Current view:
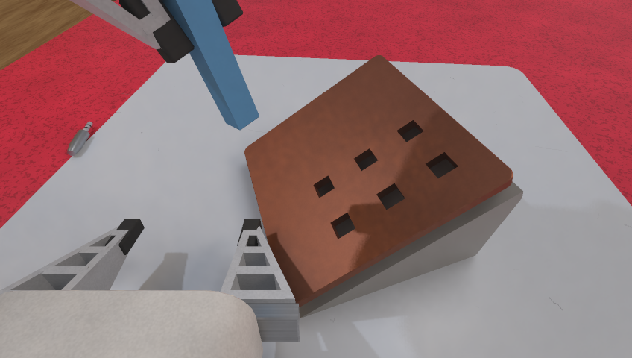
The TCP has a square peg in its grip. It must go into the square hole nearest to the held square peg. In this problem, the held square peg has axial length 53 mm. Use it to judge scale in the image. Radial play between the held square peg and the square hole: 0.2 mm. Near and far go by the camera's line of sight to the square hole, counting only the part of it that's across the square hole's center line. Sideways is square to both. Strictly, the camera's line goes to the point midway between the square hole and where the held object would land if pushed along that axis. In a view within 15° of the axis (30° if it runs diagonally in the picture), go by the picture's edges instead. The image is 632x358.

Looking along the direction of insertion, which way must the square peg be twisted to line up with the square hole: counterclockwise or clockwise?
clockwise
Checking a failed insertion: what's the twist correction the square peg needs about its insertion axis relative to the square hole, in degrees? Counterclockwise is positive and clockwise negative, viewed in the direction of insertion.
-29°
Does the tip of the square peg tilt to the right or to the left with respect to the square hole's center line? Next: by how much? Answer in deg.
19° left
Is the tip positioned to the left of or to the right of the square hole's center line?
left
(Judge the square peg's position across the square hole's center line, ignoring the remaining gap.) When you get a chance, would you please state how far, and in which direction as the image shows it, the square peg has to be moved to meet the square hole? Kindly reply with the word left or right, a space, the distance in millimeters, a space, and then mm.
right 5 mm
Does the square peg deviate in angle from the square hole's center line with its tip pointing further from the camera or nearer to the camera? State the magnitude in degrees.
1° nearer
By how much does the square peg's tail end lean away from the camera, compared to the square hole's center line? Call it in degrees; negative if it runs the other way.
1
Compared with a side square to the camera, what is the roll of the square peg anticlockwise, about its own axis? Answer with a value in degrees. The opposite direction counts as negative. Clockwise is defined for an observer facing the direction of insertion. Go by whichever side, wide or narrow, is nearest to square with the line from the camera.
23
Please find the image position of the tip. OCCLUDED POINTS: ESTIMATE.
(242, 120)
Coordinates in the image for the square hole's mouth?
(323, 186)
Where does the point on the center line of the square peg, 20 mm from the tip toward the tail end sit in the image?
(218, 68)
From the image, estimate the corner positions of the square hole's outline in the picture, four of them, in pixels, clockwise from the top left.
(313, 185), (328, 175), (334, 188), (319, 198)
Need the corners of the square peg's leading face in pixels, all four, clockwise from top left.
(226, 124), (245, 110), (259, 116), (240, 130)
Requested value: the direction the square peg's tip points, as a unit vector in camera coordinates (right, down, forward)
[0.21, 0.69, 0.69]
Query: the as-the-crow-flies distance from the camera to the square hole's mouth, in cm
15.0 cm
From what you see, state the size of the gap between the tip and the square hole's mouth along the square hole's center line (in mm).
59
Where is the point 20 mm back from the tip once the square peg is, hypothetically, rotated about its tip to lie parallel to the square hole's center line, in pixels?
(201, 80)
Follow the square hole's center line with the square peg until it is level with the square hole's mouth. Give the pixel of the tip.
(316, 192)
